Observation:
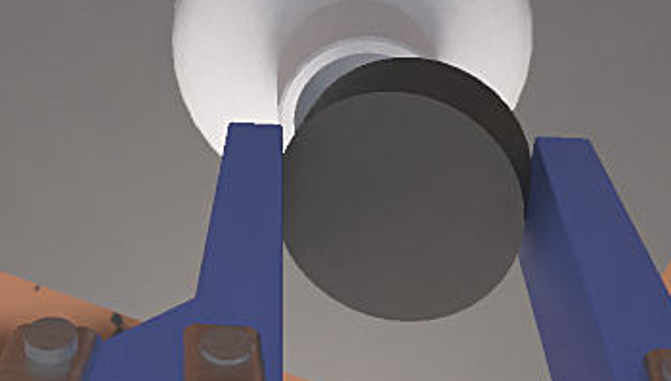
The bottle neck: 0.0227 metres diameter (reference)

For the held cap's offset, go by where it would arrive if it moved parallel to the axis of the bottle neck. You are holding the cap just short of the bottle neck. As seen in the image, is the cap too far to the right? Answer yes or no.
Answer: Yes
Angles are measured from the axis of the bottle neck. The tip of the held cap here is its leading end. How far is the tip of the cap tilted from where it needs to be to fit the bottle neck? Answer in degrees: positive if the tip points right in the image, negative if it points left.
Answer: +14°
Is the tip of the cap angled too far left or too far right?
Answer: Too far right
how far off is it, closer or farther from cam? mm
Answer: farther, 1.4 mm
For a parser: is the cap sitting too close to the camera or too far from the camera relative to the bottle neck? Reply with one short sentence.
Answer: It is too far from the camera.
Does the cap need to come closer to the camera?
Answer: Yes.
